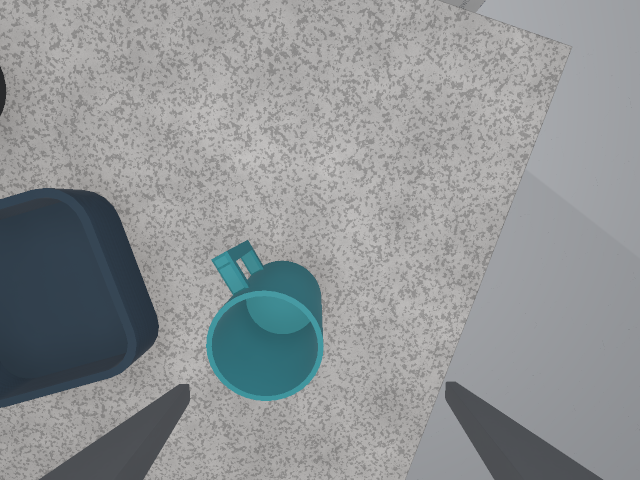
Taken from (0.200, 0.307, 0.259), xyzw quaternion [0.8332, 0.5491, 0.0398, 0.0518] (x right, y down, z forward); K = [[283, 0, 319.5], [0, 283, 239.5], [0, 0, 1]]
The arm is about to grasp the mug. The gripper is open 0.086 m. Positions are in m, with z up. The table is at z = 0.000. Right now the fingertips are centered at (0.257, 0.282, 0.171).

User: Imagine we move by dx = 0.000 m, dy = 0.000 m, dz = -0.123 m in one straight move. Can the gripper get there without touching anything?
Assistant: No

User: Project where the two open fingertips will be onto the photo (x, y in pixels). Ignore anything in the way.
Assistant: (261, 285) and (373, 284)

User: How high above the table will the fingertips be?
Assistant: 0.048 m
